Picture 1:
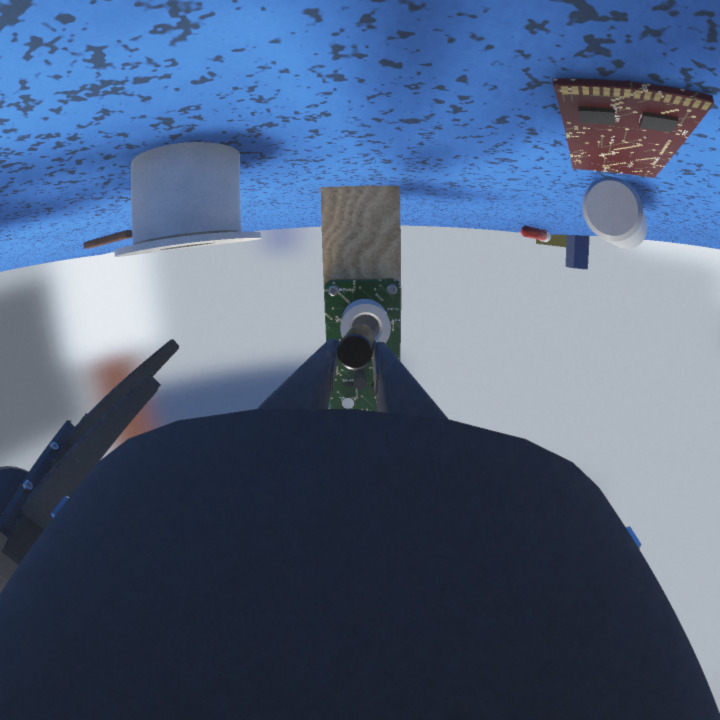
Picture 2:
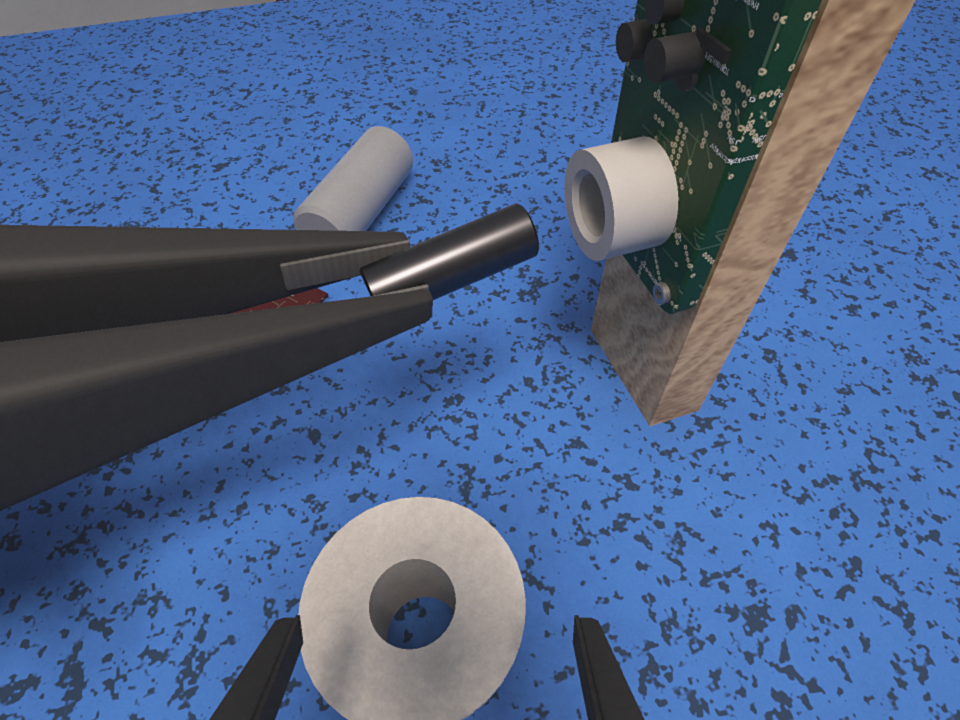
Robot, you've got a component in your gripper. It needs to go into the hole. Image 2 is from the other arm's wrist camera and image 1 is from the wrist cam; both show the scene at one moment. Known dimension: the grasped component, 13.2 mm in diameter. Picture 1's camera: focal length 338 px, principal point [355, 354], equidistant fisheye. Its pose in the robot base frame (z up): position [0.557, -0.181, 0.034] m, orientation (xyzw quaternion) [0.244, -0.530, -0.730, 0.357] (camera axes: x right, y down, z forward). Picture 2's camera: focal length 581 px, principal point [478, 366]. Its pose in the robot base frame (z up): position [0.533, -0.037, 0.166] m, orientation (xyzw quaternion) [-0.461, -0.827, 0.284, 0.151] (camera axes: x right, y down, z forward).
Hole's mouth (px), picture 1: [365, 328]
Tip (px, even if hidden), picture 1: [361, 337]
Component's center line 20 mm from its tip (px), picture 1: [358, 343]
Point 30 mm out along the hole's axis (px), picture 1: [368, 345]
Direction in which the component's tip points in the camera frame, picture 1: [0.08, -0.18, 0.98]
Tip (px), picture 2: [527, 229]
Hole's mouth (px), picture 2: [587, 206]
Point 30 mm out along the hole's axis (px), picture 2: [470, 234]
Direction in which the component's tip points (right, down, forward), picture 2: [0.91, -0.41, 0.12]
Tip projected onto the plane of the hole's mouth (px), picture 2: [592, 213]
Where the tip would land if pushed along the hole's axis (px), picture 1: [360, 328]
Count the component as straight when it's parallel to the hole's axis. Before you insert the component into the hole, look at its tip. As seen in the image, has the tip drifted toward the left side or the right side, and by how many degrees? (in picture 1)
The right side, 5 degrees
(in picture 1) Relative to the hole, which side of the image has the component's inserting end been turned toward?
Right
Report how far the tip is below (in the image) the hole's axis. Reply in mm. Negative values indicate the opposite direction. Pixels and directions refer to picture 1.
0.0
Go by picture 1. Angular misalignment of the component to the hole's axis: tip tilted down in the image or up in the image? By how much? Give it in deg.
8° down
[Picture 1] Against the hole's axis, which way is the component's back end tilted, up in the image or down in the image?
Up
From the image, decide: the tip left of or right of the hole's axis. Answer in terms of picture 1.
Left
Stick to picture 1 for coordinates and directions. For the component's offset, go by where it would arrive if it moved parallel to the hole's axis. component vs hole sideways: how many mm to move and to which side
2.8 mm, right
